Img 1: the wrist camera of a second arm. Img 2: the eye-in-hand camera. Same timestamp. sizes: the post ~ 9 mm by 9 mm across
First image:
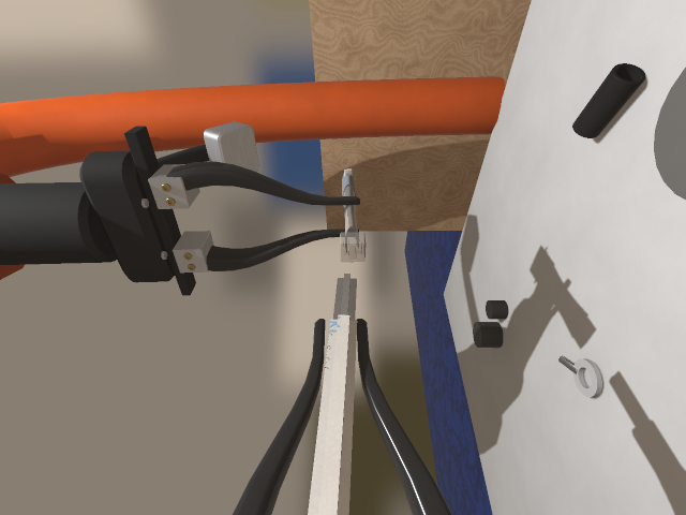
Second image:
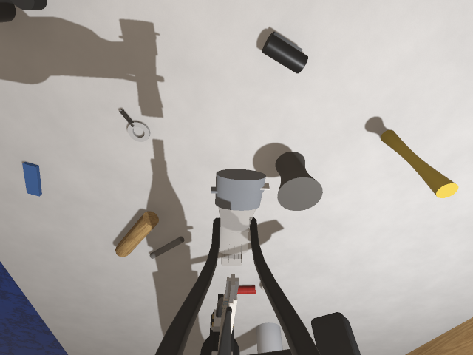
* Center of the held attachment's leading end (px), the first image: (352, 252)
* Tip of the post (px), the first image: (347, 280)
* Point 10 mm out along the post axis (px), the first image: (348, 265)
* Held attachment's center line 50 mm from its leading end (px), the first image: (349, 202)
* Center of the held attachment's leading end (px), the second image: (231, 257)
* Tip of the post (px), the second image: (233, 279)
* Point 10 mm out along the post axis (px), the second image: (234, 271)
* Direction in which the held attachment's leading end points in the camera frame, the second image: [-0.08, 0.76, 0.64]
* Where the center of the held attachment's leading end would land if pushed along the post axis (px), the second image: (228, 277)
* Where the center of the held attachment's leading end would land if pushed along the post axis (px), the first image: (350, 285)
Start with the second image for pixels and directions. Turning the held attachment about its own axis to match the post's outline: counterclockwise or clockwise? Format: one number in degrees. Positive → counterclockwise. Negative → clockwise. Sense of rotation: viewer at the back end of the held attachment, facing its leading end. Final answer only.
0
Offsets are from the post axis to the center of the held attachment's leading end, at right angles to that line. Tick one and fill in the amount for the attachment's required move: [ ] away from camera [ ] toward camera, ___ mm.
Toward camera, 1 mm
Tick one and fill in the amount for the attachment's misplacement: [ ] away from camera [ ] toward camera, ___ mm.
Away from camera, 1 mm
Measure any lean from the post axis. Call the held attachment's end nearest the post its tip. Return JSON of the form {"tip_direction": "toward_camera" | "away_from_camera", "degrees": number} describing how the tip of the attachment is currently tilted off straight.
{"tip_direction": "away_from_camera", "degrees": 5}
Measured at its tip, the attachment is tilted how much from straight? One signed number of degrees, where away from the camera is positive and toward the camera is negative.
+5°
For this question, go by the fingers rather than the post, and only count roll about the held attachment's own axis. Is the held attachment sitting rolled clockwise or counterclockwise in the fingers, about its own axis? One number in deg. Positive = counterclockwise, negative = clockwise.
0
